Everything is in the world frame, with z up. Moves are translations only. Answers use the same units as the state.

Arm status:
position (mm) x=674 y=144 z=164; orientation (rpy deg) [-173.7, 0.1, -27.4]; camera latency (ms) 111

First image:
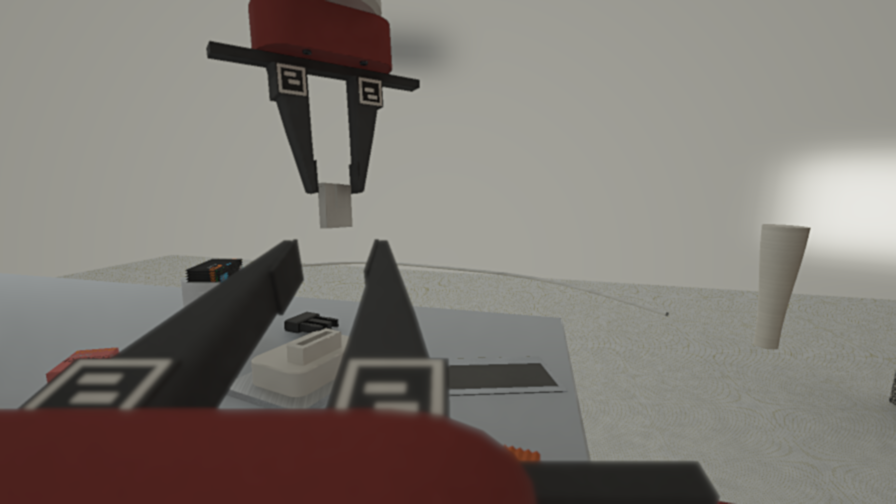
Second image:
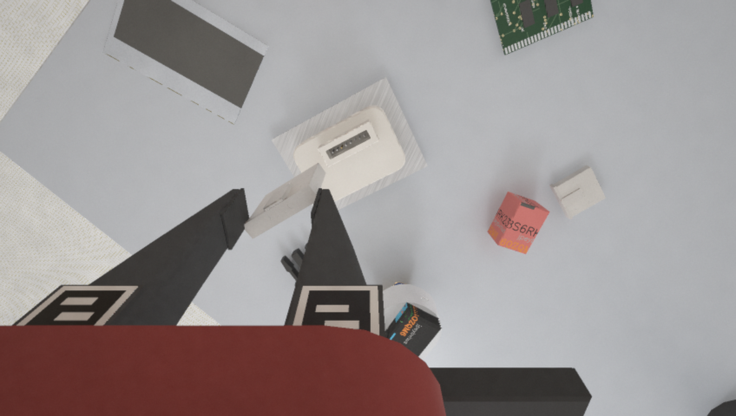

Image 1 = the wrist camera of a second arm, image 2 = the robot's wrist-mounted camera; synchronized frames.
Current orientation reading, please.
[-173.7, 0.1, -27.4]
